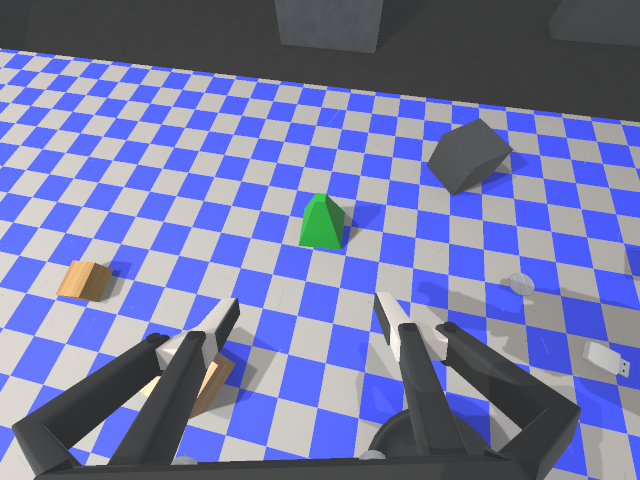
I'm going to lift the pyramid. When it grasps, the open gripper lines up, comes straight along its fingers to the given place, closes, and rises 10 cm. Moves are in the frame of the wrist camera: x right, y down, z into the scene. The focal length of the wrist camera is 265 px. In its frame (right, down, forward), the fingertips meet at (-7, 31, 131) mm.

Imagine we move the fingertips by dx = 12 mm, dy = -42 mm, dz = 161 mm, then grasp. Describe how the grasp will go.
It's held firmly, and lifts cleanly.
